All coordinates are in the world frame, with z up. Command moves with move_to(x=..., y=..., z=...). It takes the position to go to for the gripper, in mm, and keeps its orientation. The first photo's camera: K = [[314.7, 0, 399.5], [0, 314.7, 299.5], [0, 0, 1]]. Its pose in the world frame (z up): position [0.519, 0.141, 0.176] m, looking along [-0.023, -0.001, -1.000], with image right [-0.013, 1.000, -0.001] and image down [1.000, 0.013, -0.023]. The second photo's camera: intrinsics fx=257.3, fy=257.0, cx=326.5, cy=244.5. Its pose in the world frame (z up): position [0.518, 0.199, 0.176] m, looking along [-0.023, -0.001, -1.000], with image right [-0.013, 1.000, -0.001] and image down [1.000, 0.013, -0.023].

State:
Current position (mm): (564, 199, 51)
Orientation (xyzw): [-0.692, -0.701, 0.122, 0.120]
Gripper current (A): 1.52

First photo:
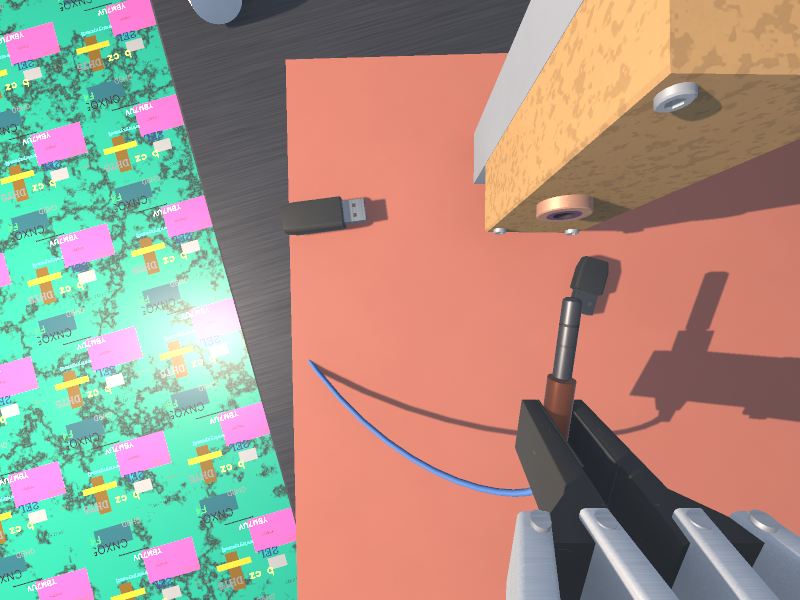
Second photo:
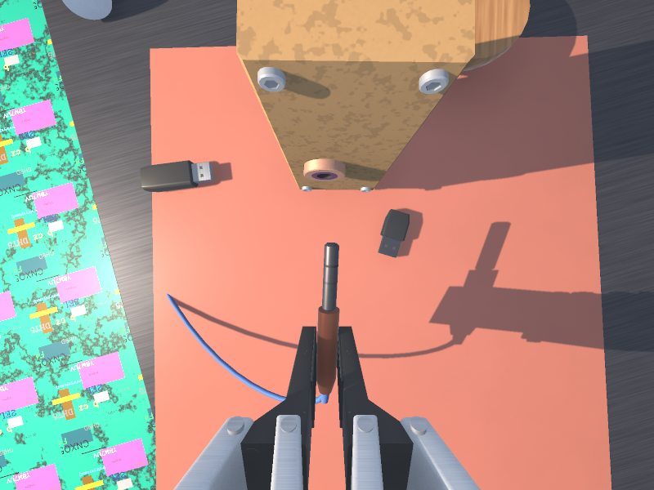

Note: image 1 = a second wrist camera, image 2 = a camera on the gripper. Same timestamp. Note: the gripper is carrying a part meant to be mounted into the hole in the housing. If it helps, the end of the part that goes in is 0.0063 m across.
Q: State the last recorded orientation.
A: [-0.692, -0.701, 0.122, 0.120]
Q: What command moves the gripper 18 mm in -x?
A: move_to(x=546, y=199, z=51)
